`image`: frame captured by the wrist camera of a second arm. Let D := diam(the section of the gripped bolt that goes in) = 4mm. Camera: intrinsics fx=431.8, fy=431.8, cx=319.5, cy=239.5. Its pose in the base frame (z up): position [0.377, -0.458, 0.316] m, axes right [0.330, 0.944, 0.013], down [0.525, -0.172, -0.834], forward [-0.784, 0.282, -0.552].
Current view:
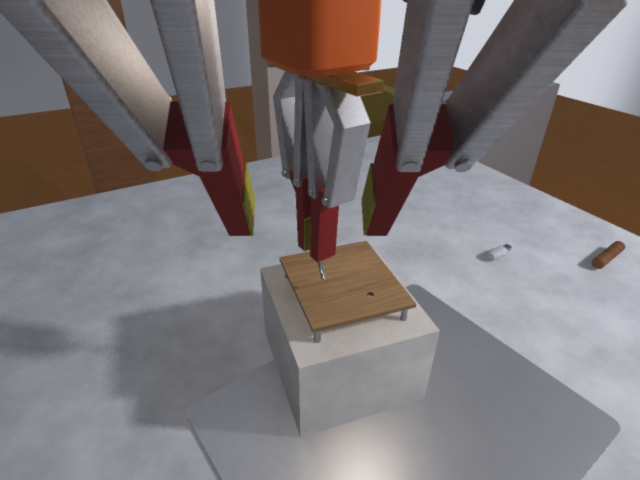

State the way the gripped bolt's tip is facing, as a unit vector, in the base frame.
[0.13, 0.18, -0.97]

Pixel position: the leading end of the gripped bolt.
(323,278)

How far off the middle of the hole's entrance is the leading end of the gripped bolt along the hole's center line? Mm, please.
11.9 mm

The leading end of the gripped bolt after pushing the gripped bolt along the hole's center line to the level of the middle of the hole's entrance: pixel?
(323,290)

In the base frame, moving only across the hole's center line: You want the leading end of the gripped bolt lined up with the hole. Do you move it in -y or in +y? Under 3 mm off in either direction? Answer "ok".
+y

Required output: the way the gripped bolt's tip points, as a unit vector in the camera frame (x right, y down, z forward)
[0.20, 0.85, 0.49]

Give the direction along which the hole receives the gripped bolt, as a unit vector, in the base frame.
[0.00, 0.00, -1.00]

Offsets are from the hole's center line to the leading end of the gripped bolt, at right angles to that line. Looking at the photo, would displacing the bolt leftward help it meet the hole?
No

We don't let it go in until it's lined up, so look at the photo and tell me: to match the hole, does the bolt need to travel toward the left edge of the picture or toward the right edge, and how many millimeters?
Toward the right edge, 35.9 mm

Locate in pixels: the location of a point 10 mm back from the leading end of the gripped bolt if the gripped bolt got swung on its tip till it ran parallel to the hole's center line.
(324,267)

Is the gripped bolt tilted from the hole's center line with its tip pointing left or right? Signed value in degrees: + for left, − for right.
-13

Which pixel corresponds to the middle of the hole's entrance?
(370,294)

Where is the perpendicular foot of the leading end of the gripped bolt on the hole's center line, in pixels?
(371,282)
